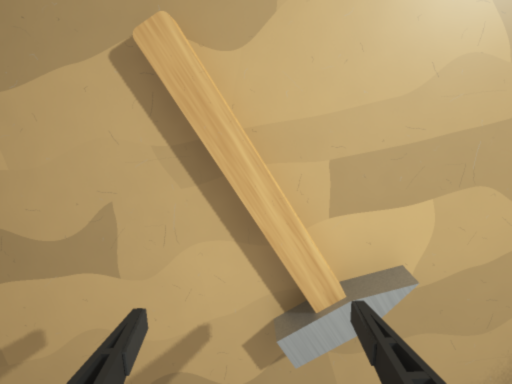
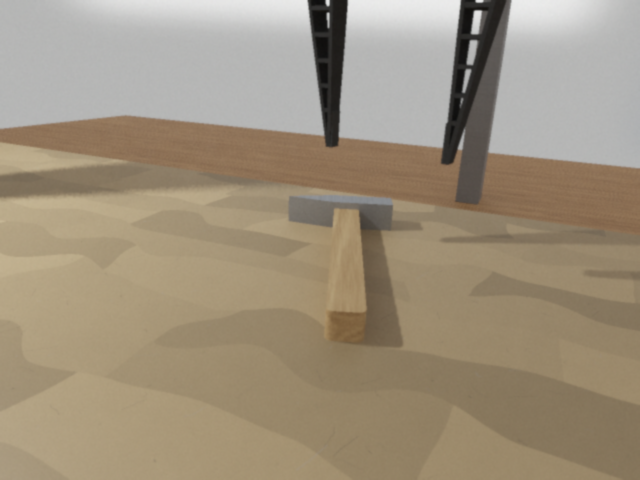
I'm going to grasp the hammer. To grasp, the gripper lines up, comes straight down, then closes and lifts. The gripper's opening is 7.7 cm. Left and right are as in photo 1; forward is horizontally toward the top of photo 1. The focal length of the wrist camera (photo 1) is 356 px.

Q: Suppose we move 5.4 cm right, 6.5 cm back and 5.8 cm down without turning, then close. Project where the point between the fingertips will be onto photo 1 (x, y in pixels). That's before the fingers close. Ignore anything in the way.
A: (340, 351)

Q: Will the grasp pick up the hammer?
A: No.

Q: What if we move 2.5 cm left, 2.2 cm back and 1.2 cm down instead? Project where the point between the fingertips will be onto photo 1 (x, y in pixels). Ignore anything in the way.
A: (191, 344)

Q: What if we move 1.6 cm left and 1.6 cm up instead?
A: (203, 343)

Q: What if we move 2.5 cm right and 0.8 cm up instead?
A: (319, 326)

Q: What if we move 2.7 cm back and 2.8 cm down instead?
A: (249, 329)

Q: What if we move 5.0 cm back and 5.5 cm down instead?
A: (248, 333)

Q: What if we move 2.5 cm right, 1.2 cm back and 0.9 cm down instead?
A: (309, 324)

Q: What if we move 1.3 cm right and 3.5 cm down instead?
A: (275, 269)
